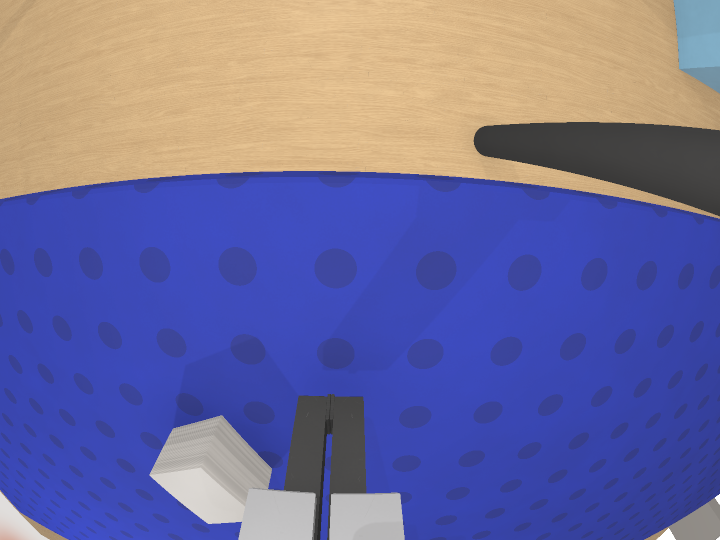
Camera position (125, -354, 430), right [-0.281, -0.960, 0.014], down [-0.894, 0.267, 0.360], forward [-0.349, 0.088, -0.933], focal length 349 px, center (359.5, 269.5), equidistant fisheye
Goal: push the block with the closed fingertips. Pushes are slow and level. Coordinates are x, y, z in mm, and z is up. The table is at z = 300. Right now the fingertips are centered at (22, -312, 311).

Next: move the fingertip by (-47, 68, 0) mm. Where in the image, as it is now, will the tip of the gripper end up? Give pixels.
(249, 474)

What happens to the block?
It slides, and turns clockwise by about 30° (seen from above).
